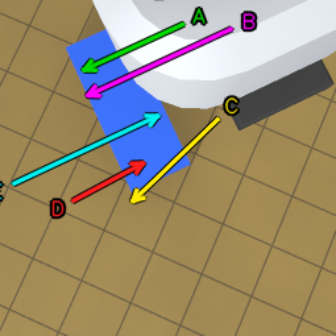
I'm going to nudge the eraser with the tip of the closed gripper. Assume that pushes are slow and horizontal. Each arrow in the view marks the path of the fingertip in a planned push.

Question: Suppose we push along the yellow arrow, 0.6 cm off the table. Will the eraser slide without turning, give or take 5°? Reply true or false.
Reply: false
